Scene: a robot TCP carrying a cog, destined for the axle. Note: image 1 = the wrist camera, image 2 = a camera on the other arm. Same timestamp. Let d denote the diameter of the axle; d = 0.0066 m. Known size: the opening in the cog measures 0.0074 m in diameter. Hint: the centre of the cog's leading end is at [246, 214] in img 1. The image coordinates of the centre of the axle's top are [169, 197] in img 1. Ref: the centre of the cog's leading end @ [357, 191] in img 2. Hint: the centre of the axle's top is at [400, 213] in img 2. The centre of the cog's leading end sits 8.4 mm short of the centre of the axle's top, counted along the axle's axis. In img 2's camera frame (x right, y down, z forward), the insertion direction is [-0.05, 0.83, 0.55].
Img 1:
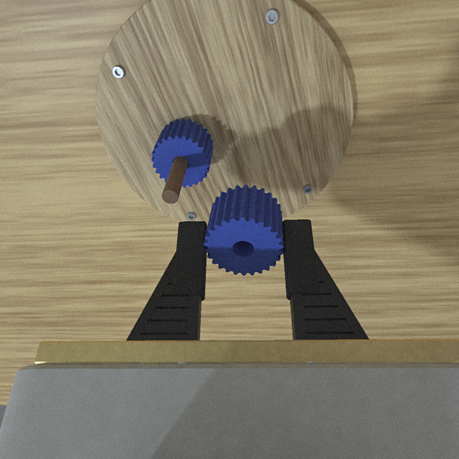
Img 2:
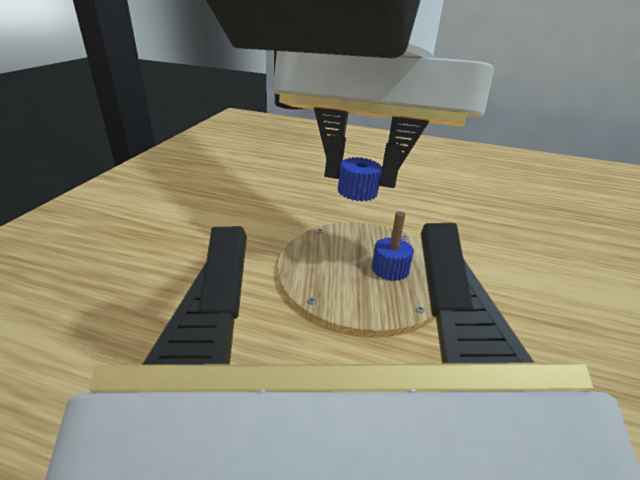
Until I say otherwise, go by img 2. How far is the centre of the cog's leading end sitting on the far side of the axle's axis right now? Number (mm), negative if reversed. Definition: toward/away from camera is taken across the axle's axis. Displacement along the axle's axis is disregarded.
6.7
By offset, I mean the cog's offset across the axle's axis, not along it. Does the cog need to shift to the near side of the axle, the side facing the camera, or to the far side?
near
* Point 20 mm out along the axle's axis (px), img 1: [159, 229]
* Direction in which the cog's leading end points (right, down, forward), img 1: [0.09, -0.66, 0.75]
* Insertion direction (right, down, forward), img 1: [0.04, -0.66, 0.75]
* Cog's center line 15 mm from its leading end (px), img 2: [360, 171]
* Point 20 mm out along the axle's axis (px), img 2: [405, 185]
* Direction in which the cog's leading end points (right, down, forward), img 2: [-0.09, 0.82, 0.57]
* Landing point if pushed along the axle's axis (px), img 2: [356, 202]
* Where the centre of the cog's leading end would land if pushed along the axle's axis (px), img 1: [246, 201]
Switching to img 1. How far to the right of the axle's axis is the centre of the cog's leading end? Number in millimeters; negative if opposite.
30.3
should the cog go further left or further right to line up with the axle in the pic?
further left
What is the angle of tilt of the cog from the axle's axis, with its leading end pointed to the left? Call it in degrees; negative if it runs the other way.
-2
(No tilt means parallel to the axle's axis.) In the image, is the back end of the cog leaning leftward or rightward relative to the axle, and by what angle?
Leftward, 2°
